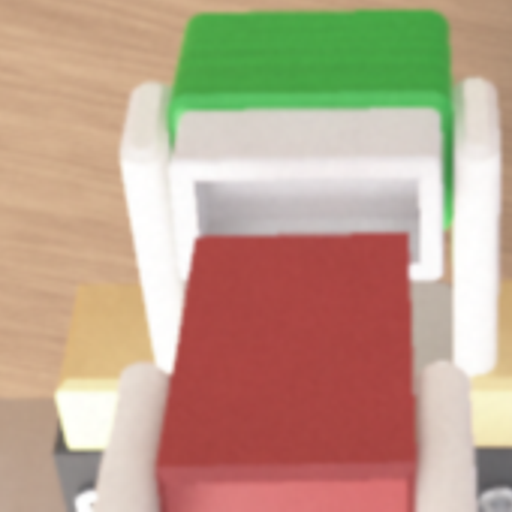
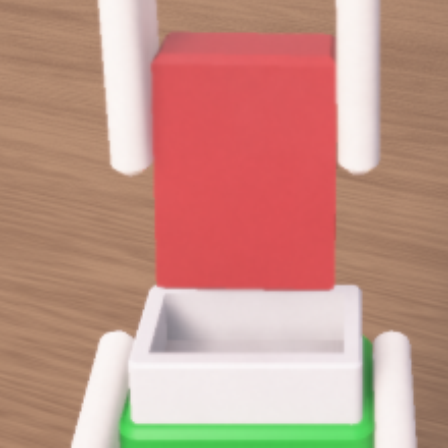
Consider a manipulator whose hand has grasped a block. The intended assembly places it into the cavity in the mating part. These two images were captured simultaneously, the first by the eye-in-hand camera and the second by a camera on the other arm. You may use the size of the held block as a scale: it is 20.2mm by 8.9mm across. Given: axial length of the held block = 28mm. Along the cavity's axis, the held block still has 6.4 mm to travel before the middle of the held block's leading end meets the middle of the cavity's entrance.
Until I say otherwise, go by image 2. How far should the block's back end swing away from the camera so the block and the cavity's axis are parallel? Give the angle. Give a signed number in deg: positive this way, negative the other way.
-3
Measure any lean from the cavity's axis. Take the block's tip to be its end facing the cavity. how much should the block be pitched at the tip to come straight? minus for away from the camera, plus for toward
-3°
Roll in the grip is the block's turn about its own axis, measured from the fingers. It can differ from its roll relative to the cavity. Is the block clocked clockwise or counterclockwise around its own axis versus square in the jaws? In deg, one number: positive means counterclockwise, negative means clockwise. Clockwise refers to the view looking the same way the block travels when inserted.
0
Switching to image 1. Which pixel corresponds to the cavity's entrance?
(308, 222)
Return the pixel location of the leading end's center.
(303, 266)
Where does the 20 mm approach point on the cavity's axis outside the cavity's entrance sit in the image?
(295, 384)
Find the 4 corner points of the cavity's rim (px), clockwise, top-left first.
(191, 179), (420, 176), (422, 265), (199, 267)
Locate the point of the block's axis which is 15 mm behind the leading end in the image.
(296, 386)
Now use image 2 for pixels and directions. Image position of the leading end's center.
(249, 272)
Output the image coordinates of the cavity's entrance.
(250, 321)
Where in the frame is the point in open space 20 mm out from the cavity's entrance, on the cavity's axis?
(246, 170)
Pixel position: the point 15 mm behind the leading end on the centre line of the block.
(248, 154)
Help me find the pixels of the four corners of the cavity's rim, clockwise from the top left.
(164, 293), (344, 293), (343, 353), (148, 352)
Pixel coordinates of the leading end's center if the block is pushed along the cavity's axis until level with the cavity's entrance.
(250, 319)
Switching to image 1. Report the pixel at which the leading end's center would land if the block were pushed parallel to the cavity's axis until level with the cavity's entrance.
(307, 219)
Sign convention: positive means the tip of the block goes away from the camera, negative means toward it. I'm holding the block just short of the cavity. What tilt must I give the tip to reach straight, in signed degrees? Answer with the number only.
-3
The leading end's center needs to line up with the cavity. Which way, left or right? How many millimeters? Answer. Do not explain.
0.1 mm right
